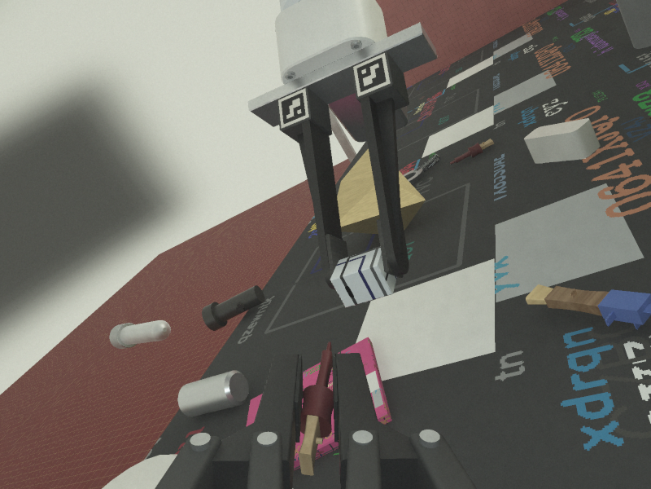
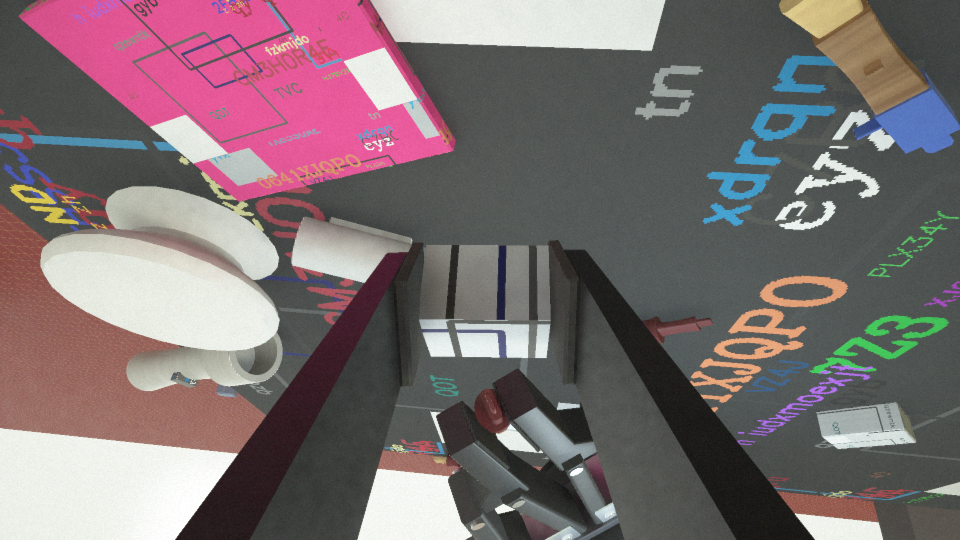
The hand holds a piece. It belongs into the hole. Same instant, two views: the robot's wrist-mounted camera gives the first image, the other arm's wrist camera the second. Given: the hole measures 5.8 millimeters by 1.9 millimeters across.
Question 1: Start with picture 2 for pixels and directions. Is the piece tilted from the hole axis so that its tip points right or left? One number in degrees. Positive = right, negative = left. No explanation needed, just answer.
-1.7

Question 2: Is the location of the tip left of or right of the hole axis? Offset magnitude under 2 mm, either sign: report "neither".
right

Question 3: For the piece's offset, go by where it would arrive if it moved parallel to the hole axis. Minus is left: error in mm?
3.0 mm

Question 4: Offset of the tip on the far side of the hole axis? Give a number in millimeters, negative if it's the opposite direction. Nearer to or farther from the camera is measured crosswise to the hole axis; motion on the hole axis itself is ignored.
-4.3

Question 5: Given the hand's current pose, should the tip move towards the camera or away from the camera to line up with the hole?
away

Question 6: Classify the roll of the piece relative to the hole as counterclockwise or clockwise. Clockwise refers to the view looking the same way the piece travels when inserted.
clockwise

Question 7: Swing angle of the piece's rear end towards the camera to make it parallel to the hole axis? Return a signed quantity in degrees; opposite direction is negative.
11.2

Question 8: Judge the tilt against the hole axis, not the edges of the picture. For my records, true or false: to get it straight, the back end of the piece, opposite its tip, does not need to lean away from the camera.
True

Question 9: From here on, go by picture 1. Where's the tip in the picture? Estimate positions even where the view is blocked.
[329, 346]

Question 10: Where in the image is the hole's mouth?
[349, 291]

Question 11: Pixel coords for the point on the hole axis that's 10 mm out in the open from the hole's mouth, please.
[344, 306]

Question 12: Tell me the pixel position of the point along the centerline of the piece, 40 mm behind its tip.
[306, 461]

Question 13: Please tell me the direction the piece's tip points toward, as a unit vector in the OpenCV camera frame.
[0.17, -0.63, 0.76]

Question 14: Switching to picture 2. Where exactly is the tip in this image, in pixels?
[490, 402]

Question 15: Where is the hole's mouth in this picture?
[461, 320]

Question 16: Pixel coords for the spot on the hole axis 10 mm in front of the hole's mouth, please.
[466, 341]

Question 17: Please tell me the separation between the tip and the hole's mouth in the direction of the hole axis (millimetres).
39.6 mm

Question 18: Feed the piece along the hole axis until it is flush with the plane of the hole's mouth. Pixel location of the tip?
[480, 337]

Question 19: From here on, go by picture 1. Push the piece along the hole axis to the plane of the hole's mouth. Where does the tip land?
[353, 282]

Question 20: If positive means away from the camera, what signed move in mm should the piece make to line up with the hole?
+5.2 mm
